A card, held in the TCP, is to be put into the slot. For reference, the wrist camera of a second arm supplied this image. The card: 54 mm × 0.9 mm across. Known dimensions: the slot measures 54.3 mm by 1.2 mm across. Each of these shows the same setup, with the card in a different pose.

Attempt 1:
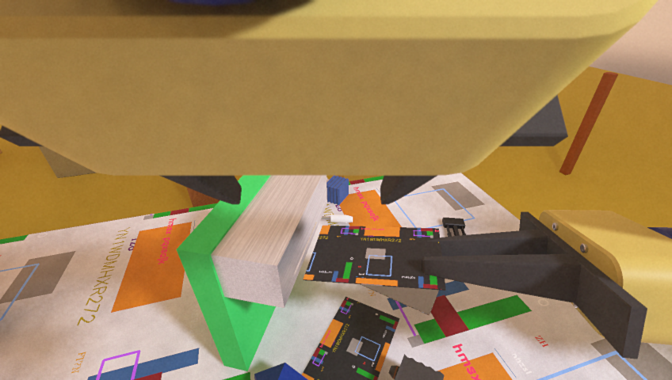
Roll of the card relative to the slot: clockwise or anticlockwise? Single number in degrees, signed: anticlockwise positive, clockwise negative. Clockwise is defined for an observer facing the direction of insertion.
0
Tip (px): (313, 249)
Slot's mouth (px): (306, 244)

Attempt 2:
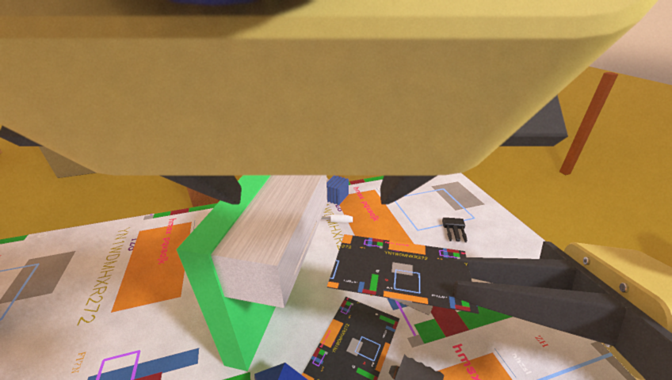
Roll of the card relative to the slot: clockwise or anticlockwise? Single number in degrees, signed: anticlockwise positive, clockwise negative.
-6
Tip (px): (336, 257)
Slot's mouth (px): (306, 244)

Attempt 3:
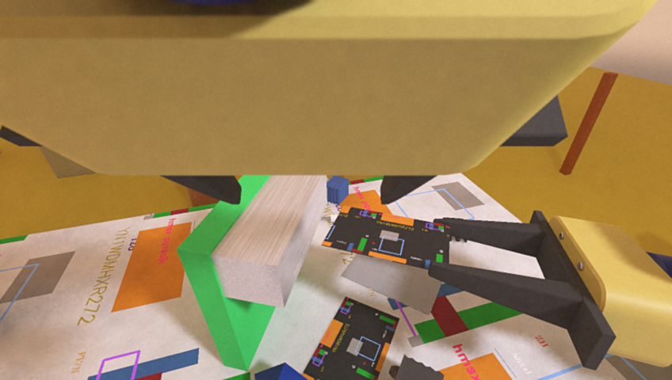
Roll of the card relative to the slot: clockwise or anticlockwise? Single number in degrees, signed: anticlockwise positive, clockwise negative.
-4
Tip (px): (333, 223)
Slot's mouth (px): (306, 244)

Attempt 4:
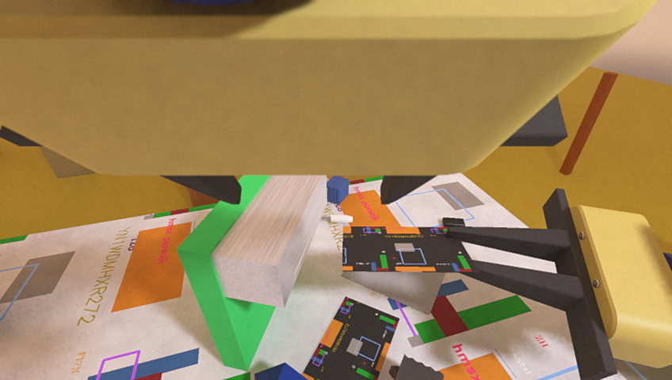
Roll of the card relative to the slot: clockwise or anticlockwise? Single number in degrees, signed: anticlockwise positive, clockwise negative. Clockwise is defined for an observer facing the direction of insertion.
-9
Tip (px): (342, 246)
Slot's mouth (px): (306, 244)

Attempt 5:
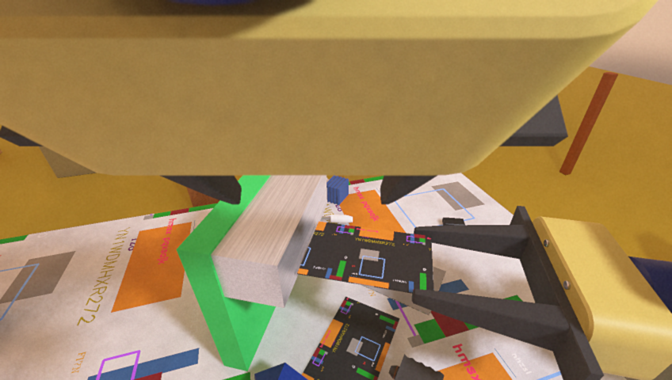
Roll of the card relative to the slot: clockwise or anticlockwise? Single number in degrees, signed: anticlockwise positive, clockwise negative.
0
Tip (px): (308, 245)
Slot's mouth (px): (306, 244)

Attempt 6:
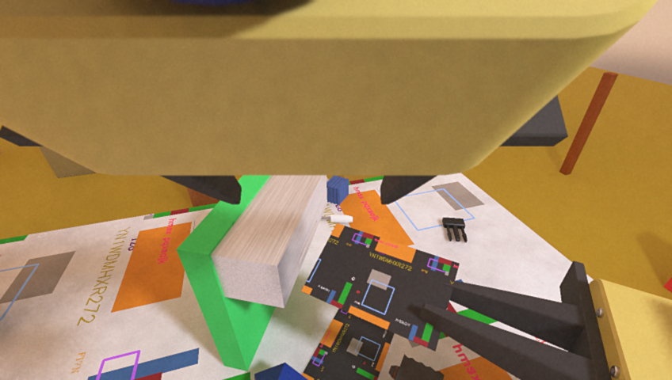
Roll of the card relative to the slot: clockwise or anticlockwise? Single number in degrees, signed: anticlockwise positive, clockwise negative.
21
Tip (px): (320, 255)
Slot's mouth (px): (306, 244)

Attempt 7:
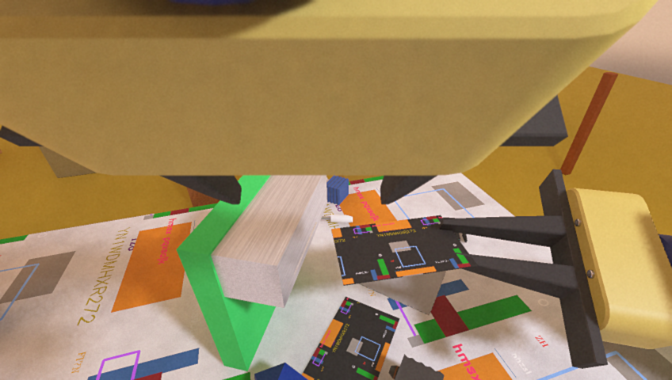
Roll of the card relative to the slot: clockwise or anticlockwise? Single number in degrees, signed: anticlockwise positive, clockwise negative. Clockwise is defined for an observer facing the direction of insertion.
-2
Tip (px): (336, 254)
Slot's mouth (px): (306, 244)

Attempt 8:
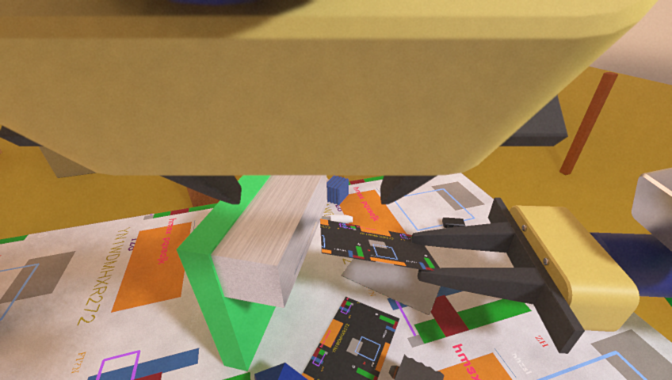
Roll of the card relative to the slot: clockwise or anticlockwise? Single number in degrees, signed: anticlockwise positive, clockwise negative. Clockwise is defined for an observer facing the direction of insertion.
-17
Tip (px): (320, 234)
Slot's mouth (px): (306, 244)
